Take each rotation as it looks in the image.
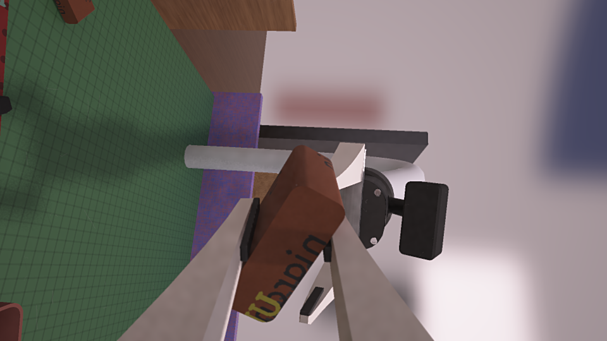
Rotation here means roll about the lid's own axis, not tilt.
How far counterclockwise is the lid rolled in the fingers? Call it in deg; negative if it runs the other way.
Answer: -29.4
